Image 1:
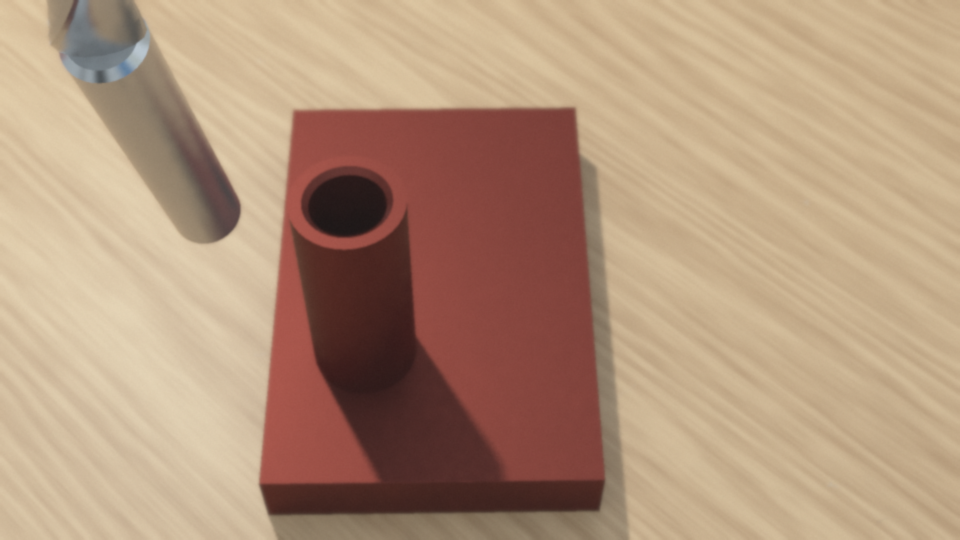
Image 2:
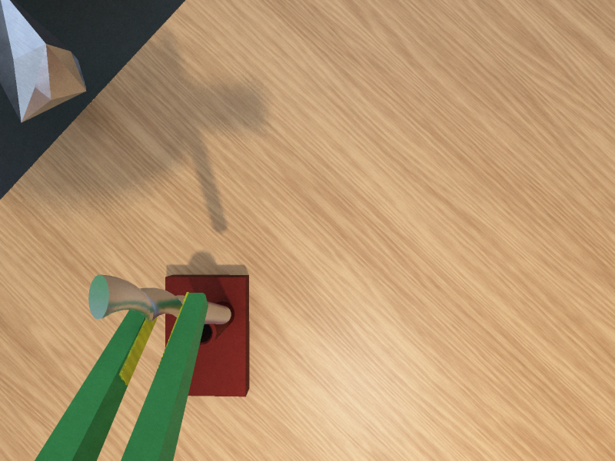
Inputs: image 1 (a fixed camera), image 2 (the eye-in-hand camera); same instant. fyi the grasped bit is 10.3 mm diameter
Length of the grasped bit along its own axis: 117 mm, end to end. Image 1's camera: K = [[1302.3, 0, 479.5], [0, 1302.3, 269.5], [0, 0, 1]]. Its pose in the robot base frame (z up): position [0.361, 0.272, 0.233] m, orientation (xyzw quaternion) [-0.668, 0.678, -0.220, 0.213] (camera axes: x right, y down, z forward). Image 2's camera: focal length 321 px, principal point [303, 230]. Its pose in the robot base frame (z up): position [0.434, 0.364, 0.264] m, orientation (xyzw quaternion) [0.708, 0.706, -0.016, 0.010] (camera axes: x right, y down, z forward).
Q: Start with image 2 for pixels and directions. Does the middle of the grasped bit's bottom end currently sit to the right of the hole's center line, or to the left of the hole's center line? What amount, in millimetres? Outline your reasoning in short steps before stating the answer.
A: Leading end at [222, 314], hole at [200, 332]
Gap along the axis ≈ 16.4 mm
Pushed straight in, it lands at [230, 308]
Its miss has a component of 29.3 px right
Scale that way ≈ 1.57 px/mm
Offset = 29.3 / 1.57 = 18.7 mm
Answer: Right, 18.7 mm

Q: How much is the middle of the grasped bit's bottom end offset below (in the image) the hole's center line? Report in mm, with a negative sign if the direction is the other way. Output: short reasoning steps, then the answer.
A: Leading end at [222, 314], hole at [200, 332]
Gap along the axis ≈ 16.4 mm
Pushed straight in, it lands at [230, 308]
Its miss has a component of 24.6 px toward the top of the picture
Scale that way ≈ 1.59 px/mm
Offset = 24.6 / 1.59 = 15.5 mm
Answer: -15.5

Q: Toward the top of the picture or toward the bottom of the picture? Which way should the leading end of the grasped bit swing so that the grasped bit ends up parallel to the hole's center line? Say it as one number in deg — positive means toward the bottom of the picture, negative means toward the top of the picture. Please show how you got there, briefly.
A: Leading end at [222, 314]
50 mm back along its center line: [194, 310]
If it were straight, that would be at [188, 345]
The difference has a component of 33.0 px toward the top of the picture
At about 2.36 px/mm, that's 33.0 / 2.36 = 14.0 mm
Its rear end leans asin(14.0 / 50) = 16° that way, so its leading end points toward the bottom of the picture
Answer: -16
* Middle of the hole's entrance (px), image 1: [347, 201]
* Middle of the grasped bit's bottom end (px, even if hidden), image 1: [208, 214]
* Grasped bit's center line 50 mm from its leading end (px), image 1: [108, 49]
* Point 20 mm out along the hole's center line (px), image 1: [336, 119]
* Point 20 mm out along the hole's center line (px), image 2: [188, 343]
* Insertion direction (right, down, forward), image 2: [0.04, 0.01, 1.00]
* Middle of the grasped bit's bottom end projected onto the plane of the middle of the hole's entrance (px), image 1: [225, 277]

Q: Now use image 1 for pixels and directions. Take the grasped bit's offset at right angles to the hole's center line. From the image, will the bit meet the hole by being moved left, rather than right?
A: No

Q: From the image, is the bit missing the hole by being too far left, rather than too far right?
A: Yes
